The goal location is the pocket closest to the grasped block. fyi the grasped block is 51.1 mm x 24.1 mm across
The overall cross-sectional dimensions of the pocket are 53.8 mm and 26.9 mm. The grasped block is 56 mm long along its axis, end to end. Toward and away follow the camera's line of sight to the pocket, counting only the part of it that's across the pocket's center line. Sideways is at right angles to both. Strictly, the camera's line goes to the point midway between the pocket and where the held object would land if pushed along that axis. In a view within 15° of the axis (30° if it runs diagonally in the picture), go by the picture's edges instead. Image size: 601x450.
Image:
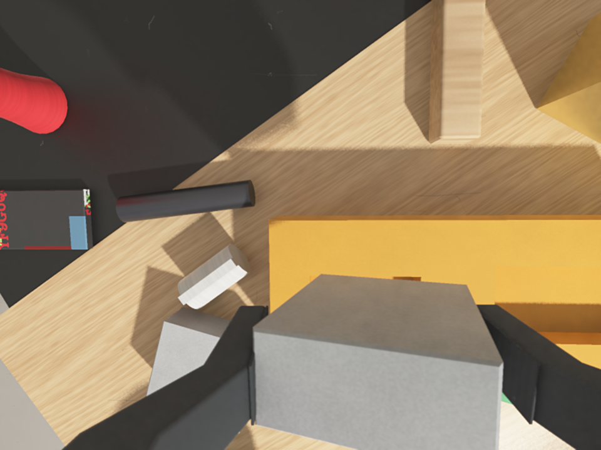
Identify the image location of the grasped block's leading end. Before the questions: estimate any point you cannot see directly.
(388, 310)
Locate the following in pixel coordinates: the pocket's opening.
(364, 303)
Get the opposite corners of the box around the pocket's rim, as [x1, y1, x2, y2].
[309, 275, 421, 330]
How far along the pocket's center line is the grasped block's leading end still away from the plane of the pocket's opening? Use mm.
40.5 mm
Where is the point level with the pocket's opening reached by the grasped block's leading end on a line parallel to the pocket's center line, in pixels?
(373, 282)
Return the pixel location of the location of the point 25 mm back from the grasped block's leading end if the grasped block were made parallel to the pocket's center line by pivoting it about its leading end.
(404, 339)
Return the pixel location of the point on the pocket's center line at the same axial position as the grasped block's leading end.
(376, 338)
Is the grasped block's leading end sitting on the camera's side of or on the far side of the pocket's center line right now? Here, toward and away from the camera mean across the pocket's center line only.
camera's side
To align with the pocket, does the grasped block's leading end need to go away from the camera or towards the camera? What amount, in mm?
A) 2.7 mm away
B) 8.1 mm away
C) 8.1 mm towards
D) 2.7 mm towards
B
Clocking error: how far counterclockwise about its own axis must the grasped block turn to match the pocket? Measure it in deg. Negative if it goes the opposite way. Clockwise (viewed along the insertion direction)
0
